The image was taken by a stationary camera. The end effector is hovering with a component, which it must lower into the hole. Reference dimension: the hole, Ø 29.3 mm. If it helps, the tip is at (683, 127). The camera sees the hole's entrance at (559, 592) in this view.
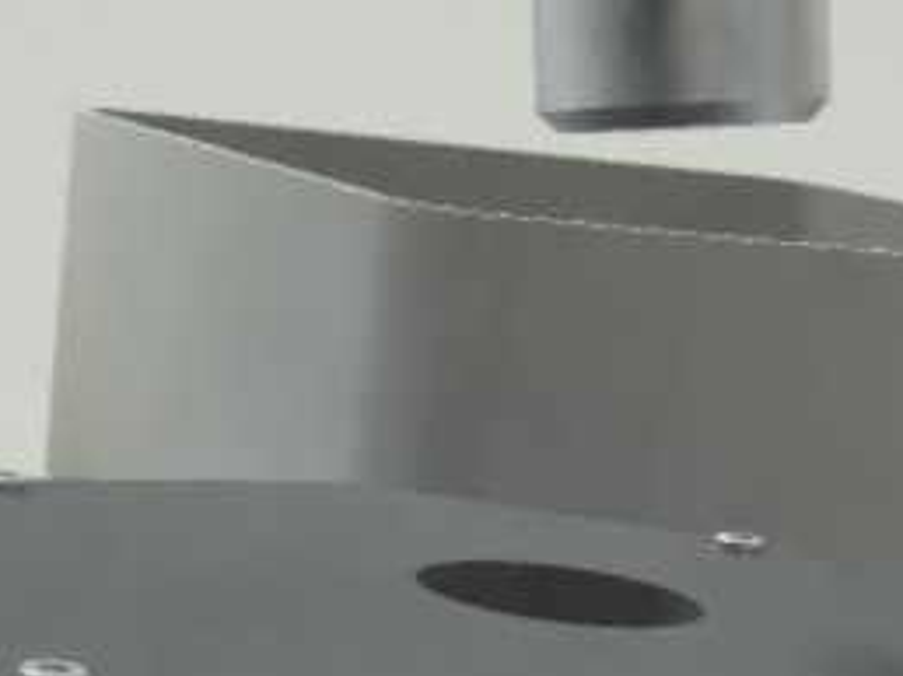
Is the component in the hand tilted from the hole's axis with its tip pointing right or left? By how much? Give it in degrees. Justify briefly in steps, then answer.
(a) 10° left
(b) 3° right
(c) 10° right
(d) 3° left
Tip at (683, 127)
10 mm back along its center line: (680, 21)
If it were straight, that would be at (698, 22)
The difference has a component of 17.3 px left
At about 10.29 px/mm, that's 17.3 / 10.29 = 1.7 mm
Its tail end leans asin(1.7 / 10) = 10° that way, so its tip points right
Answer: c
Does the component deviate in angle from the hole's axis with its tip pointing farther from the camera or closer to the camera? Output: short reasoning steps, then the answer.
If it were straight, the component would be seen about 88° from end-on
It's seen about 91° from end-on
Its tail end leans 91 - 88 = 3° farther from the camera, so its tip points closer to the camera
Answer: Closer
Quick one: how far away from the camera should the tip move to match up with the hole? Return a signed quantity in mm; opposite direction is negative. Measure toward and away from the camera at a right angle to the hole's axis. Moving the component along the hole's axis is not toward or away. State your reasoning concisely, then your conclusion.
Tip at (683, 127), hole at (559, 592)
Gap along the axis ≈ 46.1 mm
Pushed straight in, it lands at (620, 586)
Its miss has a component of 13.9 px farther from the camera
Scale that way ≈ 1.87 px/mm
Offset = 13.9 / 1.87 = 7.4 mm
Answer: -7.4
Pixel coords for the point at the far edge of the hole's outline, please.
(564, 566)
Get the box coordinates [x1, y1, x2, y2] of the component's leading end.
[558, 120, 810, 133]
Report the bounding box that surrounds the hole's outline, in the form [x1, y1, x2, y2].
[414, 560, 703, 627]
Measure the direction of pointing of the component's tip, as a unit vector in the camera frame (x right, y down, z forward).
[0.05, 0.97, 0.23]
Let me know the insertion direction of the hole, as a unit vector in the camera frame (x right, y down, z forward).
[-0.12, 0.95, 0.28]
